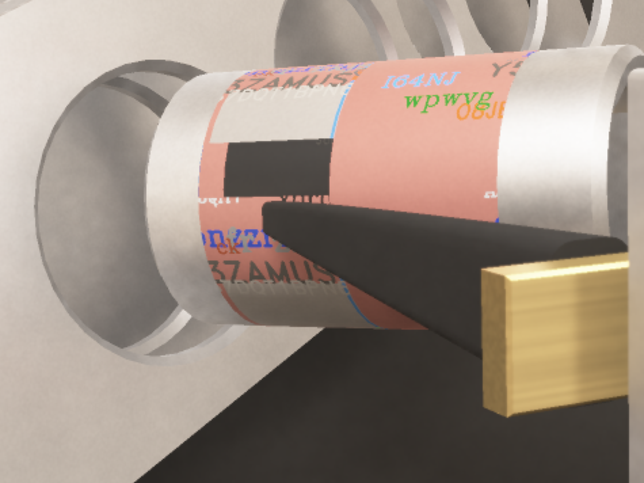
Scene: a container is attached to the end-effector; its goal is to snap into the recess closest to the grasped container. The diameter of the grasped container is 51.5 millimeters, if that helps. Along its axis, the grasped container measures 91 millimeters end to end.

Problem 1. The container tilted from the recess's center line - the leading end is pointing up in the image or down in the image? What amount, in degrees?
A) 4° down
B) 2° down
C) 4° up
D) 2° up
C
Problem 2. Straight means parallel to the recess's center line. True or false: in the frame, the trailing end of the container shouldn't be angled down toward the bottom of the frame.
True
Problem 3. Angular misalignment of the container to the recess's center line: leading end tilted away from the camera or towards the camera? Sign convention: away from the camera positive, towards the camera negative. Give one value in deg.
-20
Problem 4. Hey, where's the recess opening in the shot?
(169, 212)
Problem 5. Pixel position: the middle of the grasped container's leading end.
(210, 198)
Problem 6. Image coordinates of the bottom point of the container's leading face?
(215, 313)
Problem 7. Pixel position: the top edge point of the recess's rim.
(155, 69)
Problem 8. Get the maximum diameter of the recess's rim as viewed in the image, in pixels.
287 px
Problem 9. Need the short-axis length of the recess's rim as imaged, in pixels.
235 px
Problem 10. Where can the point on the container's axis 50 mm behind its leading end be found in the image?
(433, 193)
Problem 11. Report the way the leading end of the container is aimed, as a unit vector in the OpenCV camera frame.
[-0.89, 0.02, 0.46]
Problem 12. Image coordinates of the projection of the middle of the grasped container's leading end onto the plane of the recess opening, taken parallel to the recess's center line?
(169, 203)
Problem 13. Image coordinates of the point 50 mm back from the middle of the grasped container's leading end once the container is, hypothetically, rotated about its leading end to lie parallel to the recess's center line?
(378, 181)
